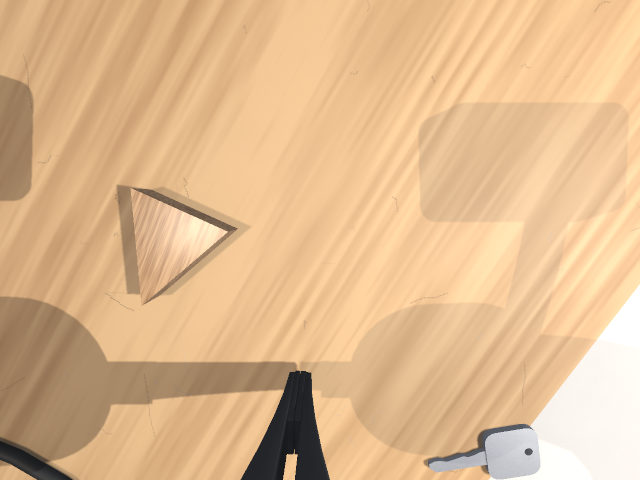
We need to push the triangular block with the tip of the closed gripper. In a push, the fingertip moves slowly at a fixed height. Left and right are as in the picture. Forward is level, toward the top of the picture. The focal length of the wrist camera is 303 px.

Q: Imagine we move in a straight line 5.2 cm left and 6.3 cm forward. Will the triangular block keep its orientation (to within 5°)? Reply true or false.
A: true

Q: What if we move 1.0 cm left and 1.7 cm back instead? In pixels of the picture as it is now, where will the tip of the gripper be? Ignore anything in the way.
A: (280, 418)

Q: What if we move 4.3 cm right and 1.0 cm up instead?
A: (397, 398)

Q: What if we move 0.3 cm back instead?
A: (300, 389)
